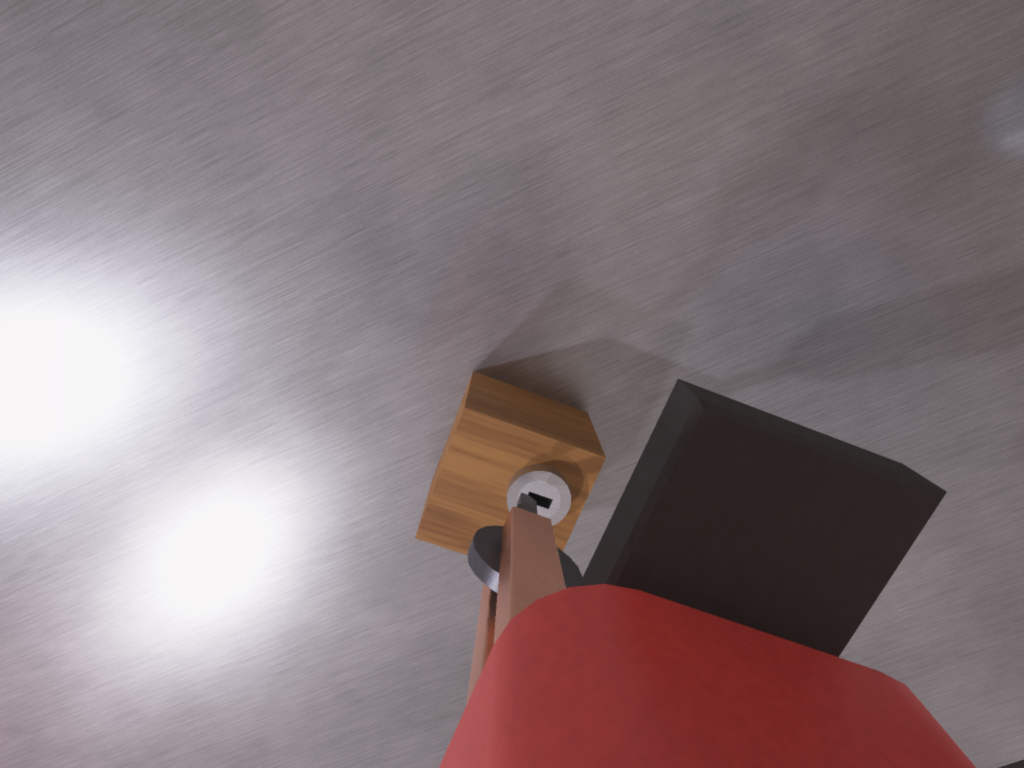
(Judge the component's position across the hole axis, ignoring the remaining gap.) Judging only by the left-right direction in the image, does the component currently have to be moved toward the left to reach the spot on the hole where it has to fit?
No
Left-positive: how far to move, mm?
-4.6 mm
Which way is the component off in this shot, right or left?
It's off to the left.
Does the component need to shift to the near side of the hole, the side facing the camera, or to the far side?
far
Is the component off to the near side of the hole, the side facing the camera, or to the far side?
near
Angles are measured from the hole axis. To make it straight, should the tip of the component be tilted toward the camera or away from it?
The tip should be tilted 6° toward the camera.
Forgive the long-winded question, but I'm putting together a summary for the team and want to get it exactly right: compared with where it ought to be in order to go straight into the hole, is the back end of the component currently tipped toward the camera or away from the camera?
Toward
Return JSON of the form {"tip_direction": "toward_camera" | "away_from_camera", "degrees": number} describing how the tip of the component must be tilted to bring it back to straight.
{"tip_direction": "toward_camera", "degrees": 6}
